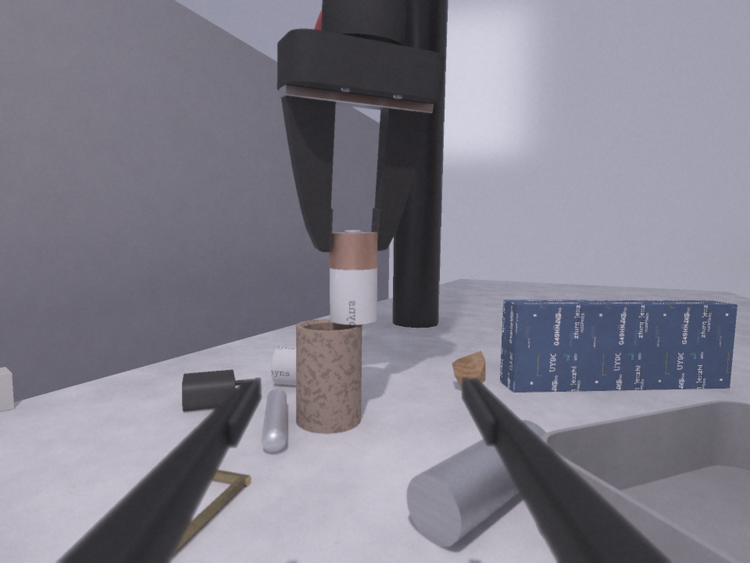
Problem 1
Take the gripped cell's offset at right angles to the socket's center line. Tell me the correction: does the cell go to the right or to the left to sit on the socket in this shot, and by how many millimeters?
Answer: To the left, 16.9 millimeters

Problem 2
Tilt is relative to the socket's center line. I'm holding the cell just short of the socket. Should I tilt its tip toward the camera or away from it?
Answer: Toward the camera.
